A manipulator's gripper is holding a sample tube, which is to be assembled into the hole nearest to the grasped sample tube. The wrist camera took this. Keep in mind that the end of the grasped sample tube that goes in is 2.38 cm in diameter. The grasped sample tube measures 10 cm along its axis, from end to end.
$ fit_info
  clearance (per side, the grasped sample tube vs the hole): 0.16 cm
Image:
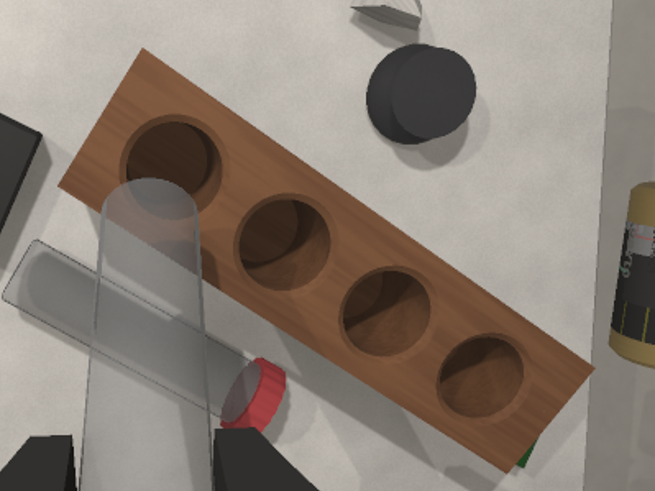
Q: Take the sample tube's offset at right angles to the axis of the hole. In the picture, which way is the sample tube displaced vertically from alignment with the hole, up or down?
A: Down

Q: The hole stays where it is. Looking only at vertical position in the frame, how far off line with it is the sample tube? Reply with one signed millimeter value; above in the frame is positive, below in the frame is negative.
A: -8.3 mm
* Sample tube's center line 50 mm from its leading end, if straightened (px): (156, 253)
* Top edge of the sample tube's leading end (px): (148, 179)
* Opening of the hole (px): (175, 172)
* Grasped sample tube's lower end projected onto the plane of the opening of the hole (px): (147, 202)

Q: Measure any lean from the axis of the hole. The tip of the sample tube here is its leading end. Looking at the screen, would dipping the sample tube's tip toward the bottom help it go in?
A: Yes

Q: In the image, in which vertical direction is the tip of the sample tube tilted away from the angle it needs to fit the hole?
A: Up
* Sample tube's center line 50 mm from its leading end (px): (147, 377)
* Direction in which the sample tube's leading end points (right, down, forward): [-0.02, -0.74, 0.67]

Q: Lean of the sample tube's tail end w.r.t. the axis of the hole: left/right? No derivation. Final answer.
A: Left

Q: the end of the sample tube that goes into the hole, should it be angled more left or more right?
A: left
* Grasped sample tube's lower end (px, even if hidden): (149, 214)
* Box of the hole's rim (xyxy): [126, 121, 223, 220]

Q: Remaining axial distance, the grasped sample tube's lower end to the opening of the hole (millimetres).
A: Unclear when looking along the axis: probably 15 to 36 mm. A side view would help.
